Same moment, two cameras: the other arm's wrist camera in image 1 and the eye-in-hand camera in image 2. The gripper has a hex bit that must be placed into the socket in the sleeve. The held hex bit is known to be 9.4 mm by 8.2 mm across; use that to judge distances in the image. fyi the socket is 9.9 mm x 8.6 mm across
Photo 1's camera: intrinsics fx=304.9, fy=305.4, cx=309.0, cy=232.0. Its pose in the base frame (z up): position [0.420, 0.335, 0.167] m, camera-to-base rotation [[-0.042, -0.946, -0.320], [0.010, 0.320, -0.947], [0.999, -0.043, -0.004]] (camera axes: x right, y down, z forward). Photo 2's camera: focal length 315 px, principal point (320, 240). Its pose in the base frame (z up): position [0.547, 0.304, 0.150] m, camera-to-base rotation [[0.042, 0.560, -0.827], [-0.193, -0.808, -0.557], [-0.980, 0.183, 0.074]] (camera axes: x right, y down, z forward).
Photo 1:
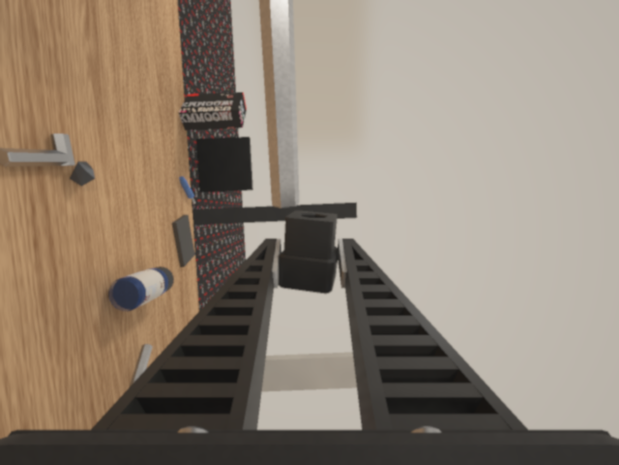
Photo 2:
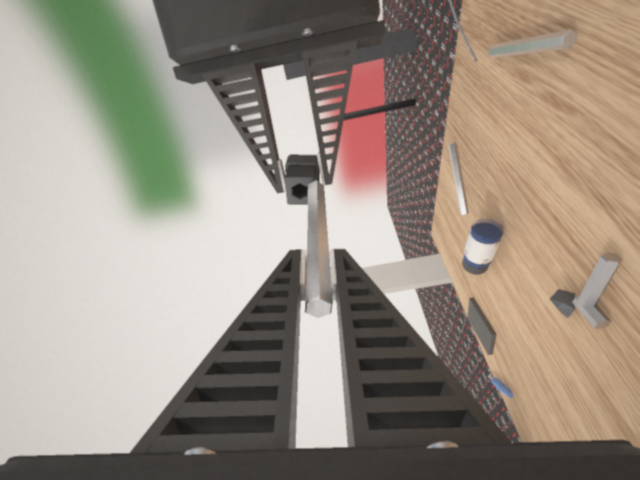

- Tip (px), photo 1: (285, 205)
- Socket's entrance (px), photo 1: (313, 215)
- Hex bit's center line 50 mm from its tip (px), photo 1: (277, 31)
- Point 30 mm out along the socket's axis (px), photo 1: (319, 124)
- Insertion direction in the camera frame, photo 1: [-0.07, 0.97, 0.21]
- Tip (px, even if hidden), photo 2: (316, 188)
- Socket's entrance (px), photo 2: (300, 191)
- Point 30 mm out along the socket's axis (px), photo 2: (294, 226)
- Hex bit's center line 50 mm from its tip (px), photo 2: (317, 242)
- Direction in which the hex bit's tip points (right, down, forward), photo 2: [-0.02, -0.56, 0.83]
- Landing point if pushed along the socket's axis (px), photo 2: (316, 185)
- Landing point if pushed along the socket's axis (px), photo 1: (285, 214)
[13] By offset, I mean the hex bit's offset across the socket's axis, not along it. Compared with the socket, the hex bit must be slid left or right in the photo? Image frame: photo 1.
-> Right
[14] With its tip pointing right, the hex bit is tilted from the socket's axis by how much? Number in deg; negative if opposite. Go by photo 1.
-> 5
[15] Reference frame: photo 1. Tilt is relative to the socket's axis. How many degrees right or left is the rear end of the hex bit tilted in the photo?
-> 5° left.
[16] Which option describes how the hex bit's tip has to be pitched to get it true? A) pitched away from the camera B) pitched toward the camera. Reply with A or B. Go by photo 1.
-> B
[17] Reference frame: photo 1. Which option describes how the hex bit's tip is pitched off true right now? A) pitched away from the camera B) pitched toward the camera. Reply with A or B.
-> A
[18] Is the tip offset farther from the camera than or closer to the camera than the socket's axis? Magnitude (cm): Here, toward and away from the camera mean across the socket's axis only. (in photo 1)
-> Closer, 0.24 cm
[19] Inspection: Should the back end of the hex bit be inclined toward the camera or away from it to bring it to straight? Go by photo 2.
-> The back end should be inclined 8° away from the camera.
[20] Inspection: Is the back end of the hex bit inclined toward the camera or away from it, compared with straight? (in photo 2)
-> The back end is inclined 8° toward the camera.
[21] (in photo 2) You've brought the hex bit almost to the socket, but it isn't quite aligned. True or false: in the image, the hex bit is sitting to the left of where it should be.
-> False
